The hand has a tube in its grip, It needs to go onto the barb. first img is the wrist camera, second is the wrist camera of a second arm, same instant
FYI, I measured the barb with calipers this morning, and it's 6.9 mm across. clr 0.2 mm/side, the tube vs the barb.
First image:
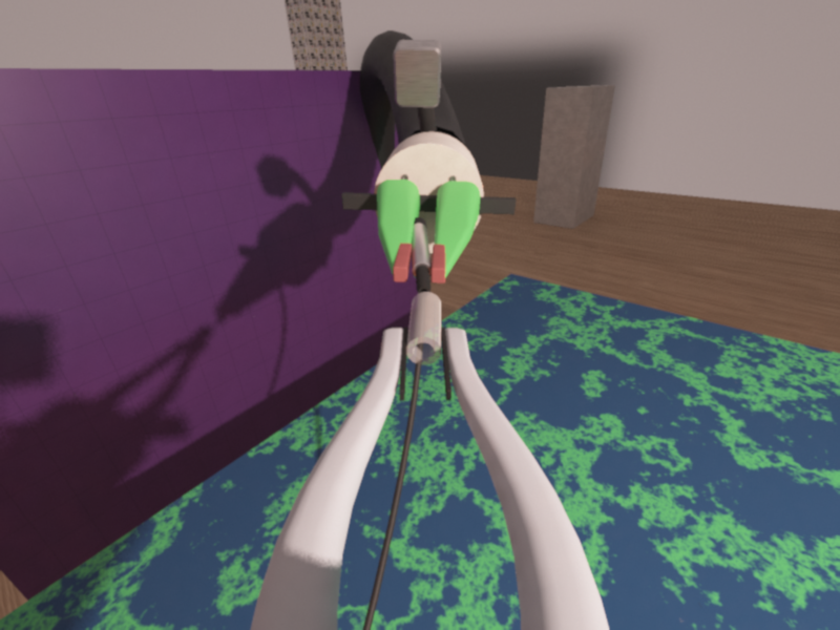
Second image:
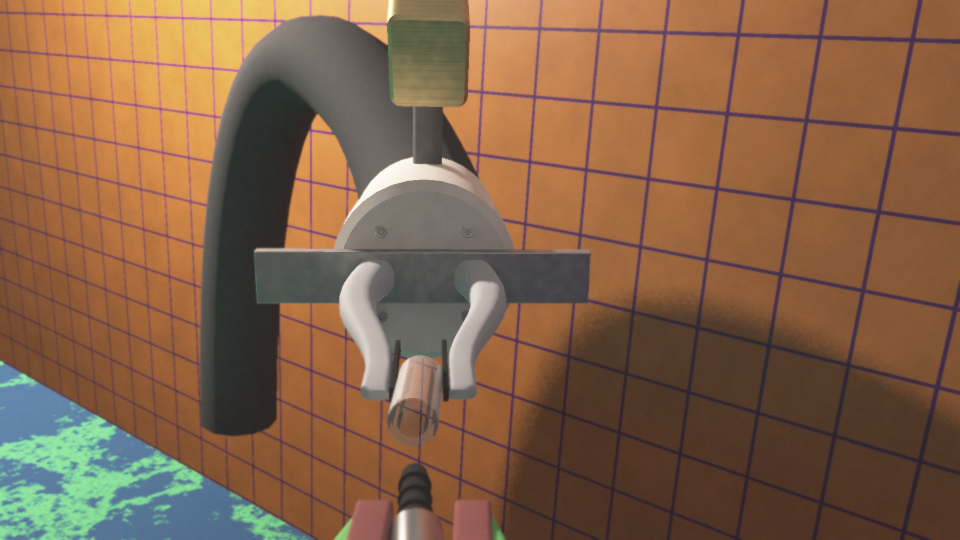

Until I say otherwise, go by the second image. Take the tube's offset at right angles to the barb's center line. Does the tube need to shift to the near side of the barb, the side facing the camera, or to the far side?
far
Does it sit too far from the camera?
No.
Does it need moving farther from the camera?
Yes.
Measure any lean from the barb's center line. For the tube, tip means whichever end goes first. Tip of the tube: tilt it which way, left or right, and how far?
4.4° to the right
